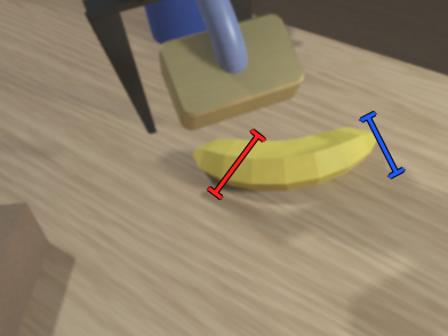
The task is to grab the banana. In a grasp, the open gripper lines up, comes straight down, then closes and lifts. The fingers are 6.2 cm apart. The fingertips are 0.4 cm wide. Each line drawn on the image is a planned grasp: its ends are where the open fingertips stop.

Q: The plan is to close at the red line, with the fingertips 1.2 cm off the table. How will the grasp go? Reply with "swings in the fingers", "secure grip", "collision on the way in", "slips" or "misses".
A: secure grip
